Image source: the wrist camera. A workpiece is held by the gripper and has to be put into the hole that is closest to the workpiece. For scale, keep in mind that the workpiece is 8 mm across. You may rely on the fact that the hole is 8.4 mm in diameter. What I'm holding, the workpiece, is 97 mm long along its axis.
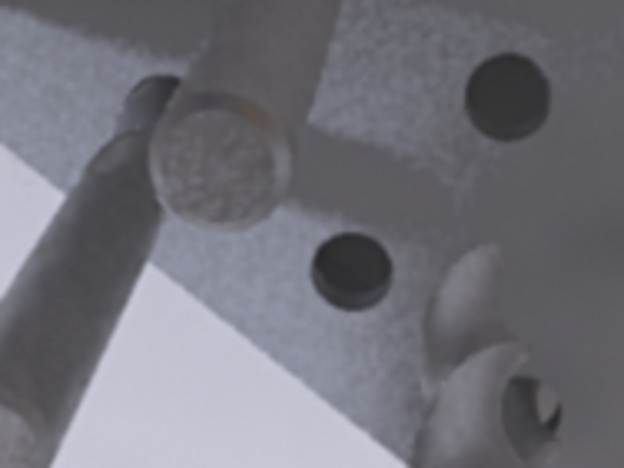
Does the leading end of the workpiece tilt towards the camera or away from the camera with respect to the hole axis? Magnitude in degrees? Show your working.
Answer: Leading end at (475, 289)
20 mm back along its center line: (474, 399)
If it were straight, that would be at (474, 396)
The difference has a component of 2.8 px away from the camera
At about 13.76 px/mm, that's 2.8 / 13.76 = 0.2 mm
Its back end leans asin(0.2 / 20) = 1° that way, so its leading end points towards the camera
Answer: 1° towards

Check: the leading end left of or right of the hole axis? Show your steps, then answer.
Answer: Leading end at (475, 289), hole at (508, 98)
Gap along the axis ≈ 40.5 mm
Pushed straight in, it lands at (476, 138)
Its miss has a component of 32.8 px left
Scale that way ≈ 10.47 px/mm
Offset = 32.8 / 10.47 = 3.1 mm
Answer: Left

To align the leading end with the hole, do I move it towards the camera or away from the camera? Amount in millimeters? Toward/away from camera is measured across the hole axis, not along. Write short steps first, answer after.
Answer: Leading end at (475, 289), hole at (508, 98)
Gap along the axis ≈ 40.5 mm
Pushed straight in, it lands at (476, 138)
Its miss has a component of 39.0 px away from the camera
Scale that way ≈ 10.49 px/mm
Offset = 39.0 / 10.49 = 3.7 mm
Answer: 3.7 mm towards

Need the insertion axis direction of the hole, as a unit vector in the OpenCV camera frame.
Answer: [0.02, -0.52, 0.85]

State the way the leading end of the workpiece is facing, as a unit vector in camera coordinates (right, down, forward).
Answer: [0.02, -0.53, 0.85]

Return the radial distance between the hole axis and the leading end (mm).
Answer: 4.9
